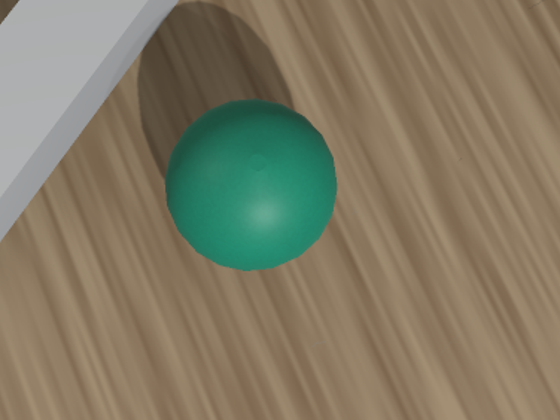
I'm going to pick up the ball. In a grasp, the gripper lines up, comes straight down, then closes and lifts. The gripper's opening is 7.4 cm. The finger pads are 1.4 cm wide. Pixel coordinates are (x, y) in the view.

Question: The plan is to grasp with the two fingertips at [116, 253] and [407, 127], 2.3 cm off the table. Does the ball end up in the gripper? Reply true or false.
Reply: true
